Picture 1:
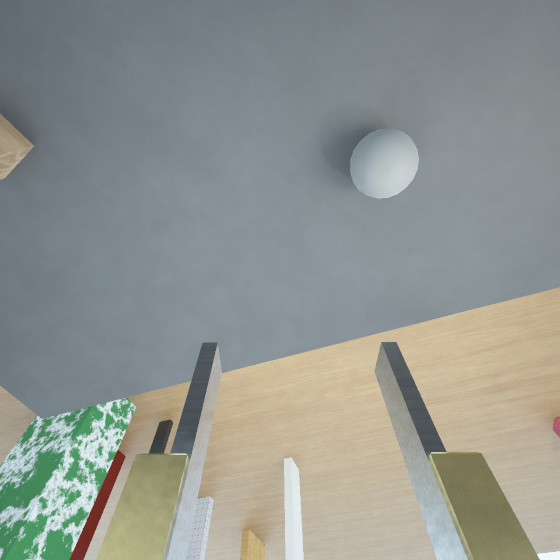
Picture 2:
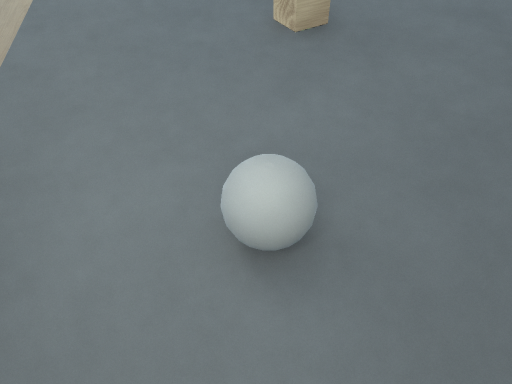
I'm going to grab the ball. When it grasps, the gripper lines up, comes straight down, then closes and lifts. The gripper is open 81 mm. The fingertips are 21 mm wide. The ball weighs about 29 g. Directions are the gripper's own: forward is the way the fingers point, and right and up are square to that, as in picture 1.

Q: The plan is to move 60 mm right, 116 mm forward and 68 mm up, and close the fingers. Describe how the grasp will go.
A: It's held firmly, and lifts cleanly.

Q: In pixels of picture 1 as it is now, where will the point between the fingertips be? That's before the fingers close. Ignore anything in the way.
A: (376, 167)

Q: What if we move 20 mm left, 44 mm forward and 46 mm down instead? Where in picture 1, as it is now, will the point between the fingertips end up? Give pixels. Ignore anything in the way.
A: (265, 357)

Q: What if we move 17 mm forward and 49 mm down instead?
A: (295, 391)

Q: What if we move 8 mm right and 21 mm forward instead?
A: (310, 329)

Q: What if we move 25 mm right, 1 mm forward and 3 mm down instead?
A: (345, 360)

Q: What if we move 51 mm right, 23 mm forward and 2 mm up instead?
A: (386, 325)

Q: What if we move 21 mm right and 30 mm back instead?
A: (350, 408)

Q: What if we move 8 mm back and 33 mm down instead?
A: (297, 411)

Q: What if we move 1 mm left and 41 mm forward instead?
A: (292, 308)
